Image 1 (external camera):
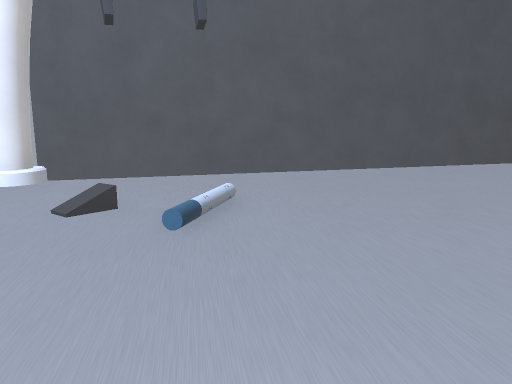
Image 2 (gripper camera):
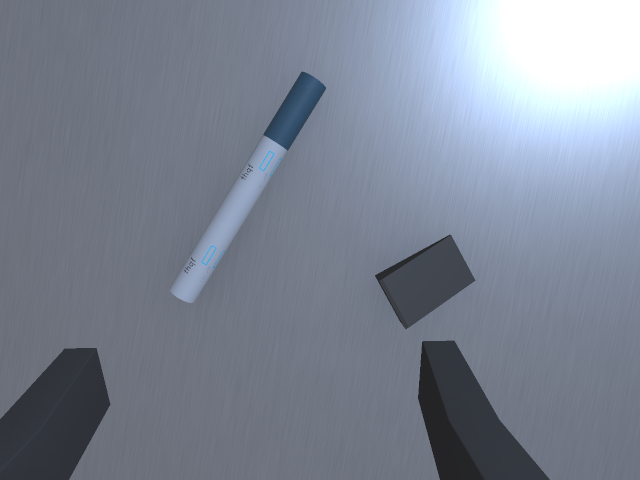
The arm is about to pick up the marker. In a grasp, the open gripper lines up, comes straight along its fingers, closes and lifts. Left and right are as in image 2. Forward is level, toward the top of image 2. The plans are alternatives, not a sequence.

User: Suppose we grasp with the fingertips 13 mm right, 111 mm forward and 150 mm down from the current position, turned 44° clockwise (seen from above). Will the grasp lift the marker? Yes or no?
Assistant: No

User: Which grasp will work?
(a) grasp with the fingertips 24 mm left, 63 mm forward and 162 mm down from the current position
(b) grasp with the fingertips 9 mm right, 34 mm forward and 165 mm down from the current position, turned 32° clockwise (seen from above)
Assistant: (a)

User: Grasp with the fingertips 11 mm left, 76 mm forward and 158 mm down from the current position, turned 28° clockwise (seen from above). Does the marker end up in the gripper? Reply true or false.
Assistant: true

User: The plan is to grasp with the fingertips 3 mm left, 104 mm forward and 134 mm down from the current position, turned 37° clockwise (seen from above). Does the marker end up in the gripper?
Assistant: No.

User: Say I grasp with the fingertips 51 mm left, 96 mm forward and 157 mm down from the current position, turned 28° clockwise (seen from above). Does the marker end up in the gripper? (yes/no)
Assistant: no

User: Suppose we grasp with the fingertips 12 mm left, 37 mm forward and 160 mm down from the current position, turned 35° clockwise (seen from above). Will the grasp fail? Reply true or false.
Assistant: false

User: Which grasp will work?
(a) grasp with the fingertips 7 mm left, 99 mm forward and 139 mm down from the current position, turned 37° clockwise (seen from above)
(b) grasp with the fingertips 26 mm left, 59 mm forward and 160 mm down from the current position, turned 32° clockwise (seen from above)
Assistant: (b)

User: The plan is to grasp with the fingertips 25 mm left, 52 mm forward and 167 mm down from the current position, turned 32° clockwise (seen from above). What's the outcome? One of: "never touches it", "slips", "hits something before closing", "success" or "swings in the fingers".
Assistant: hits something before closing
